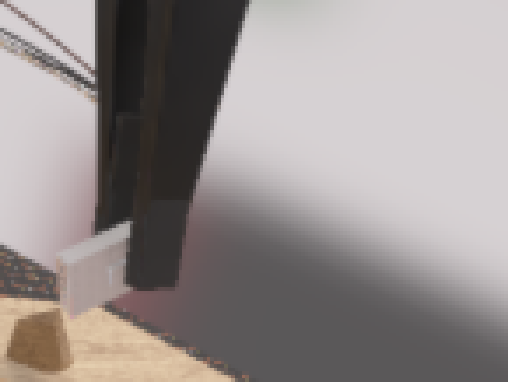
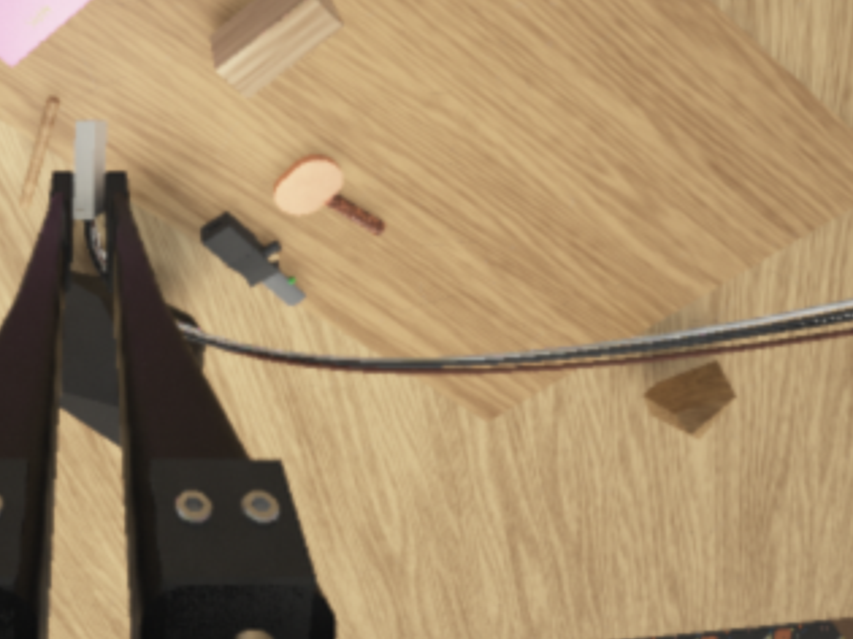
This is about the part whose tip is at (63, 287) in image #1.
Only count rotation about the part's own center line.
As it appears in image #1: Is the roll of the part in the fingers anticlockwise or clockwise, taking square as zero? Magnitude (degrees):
clockwise, 13°
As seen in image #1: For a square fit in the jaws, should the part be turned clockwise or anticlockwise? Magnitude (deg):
anticlockwise, 13°
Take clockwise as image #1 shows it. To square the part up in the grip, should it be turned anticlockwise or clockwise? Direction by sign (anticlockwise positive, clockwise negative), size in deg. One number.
13
